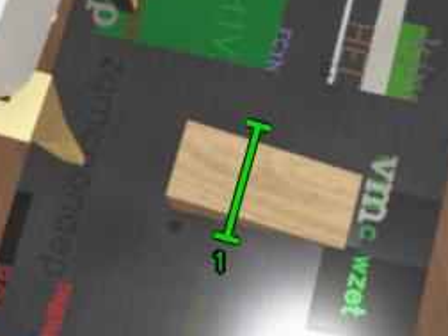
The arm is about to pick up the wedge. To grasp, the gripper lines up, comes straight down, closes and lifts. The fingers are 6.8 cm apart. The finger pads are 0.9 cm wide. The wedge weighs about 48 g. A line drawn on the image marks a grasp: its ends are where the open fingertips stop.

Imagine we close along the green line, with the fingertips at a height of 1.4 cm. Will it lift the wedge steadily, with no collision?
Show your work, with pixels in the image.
Open fingertips: (226, 238) and (258, 125)
Way in: clear.
The fingers overlap it by 0.9 cm from their tips.
Width at the pads: 4.4 cm
Once gripped, the pads press on it head-on.
Weight: about 48 g
Center of mass: (243, 182), 0.1 cm horizontally from the middle of where it's gripped
The pads can hold that.
Answer: Yes
